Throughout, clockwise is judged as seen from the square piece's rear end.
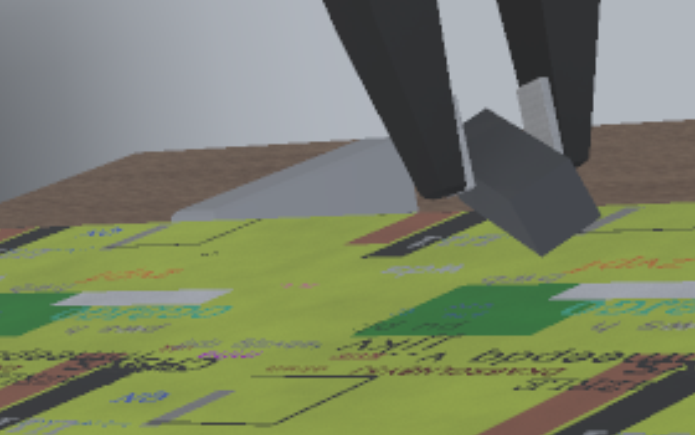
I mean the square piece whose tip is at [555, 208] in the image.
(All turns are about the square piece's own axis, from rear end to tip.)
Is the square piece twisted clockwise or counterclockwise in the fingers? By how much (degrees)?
24° clockwise

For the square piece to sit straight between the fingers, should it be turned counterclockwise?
Yes
